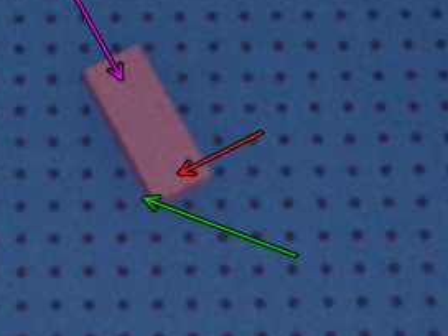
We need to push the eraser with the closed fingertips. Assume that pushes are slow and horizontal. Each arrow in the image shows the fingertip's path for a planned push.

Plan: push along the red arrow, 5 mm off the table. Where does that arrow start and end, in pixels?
From [261, 132] to [180, 173]

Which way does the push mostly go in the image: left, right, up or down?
left

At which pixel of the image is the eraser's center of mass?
[145, 127]

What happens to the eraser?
It slides, and turns clockwise by about 15° (seen from above).
